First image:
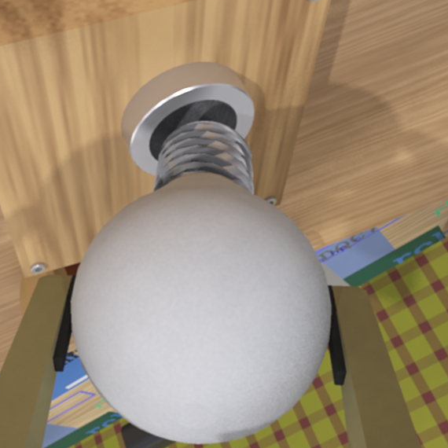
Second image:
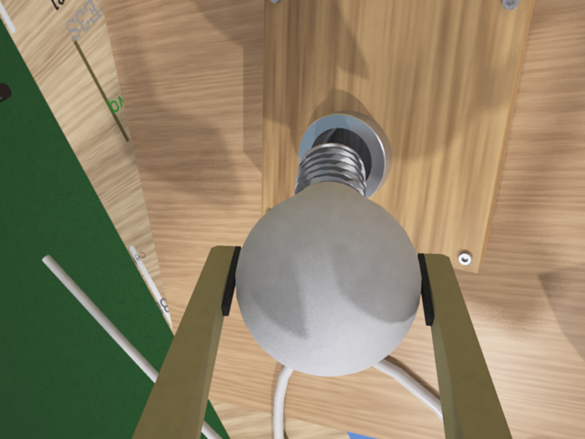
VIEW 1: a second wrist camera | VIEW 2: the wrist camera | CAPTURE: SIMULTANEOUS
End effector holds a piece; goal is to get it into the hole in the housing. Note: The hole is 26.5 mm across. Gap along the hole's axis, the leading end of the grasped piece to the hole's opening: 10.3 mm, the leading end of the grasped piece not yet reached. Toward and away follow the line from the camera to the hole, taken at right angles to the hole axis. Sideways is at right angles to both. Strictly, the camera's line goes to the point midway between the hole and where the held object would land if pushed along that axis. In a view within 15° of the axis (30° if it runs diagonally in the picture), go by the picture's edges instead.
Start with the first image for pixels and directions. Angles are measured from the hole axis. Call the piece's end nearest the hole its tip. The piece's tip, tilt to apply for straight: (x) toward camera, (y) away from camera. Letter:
x

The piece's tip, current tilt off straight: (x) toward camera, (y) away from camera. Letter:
y

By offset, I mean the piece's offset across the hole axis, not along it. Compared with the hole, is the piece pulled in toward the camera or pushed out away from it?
Pulled in

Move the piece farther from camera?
Yes

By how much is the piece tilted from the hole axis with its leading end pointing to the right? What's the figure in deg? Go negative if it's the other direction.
15

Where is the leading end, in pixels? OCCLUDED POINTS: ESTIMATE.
(204, 159)

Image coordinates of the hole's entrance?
(193, 134)

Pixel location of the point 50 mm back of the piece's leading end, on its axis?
(200, 284)

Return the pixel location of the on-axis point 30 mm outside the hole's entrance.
(232, 217)

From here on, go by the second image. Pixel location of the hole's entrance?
(339, 161)

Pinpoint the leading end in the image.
(331, 170)

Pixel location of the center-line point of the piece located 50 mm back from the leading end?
(327, 261)

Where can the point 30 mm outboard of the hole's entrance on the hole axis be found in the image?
(308, 180)

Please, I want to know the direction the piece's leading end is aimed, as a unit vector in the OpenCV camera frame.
[0.08, -0.64, 0.77]

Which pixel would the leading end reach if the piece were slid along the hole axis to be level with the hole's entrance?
(341, 163)

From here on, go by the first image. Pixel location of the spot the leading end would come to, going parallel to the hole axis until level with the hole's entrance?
(191, 132)
